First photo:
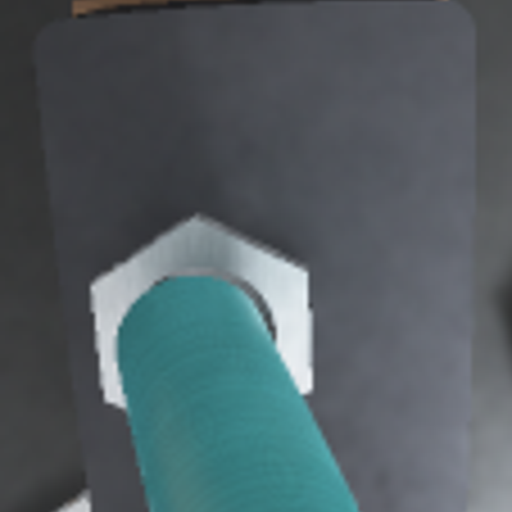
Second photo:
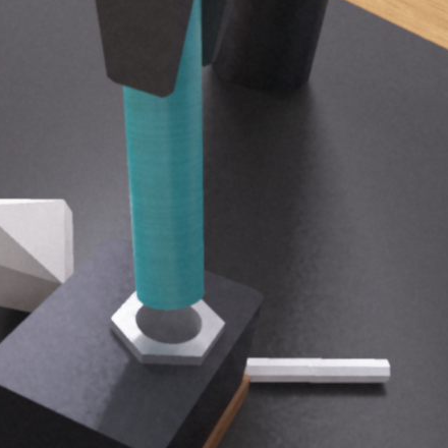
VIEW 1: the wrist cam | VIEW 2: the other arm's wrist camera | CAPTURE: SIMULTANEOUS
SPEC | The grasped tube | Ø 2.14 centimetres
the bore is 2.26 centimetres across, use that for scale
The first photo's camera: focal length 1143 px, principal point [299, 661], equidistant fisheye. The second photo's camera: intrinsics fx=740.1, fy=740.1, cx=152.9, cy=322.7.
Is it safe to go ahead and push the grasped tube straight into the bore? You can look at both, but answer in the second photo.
Not yet. Swing the grasped tube's rear end 9° right and 11° towards the camera, pivoting on its leading end. Move the grasped tube 1 mm right and 4 mm away from the camera. Then push it straight in.
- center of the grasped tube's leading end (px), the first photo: [190, 345]
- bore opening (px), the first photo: [202, 337]
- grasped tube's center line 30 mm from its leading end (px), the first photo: [228, 450]
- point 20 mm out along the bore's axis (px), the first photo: [192, 383]
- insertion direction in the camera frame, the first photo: [-0.01, -0.58, 0.82]
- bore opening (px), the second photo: [168, 320]
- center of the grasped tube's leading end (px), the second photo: [169, 293]
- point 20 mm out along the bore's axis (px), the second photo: [175, 273]
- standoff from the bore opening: 14 mm
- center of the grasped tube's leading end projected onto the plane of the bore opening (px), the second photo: [164, 327]
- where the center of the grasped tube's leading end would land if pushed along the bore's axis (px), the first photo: [198, 314]
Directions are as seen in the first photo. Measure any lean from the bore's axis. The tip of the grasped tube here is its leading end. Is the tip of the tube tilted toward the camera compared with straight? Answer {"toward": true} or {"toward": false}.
{"toward": true}
